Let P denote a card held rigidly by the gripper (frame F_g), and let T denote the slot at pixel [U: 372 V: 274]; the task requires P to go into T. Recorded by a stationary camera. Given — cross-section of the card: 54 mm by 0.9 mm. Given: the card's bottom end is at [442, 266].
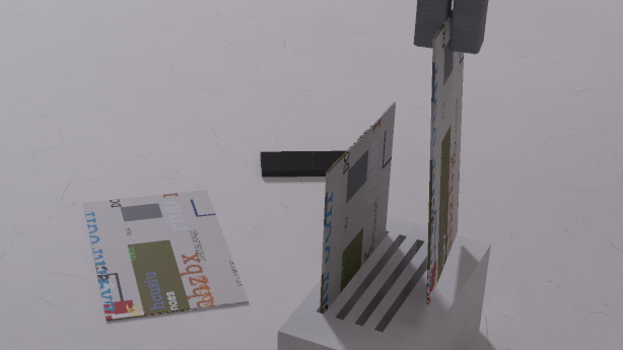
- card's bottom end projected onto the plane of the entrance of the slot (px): [441, 279]
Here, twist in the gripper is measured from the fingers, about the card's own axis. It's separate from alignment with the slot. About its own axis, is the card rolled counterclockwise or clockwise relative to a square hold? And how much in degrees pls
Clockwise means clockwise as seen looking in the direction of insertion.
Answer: 0°
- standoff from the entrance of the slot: 5.3 mm
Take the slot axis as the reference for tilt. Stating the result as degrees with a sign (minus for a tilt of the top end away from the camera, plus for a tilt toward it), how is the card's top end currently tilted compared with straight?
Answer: -7°
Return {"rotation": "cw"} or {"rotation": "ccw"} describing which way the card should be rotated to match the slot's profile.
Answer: {"rotation": "cw"}
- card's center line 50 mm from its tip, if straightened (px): [457, 133]
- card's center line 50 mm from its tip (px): [447, 125]
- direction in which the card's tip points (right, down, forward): [0.03, 0.91, 0.42]
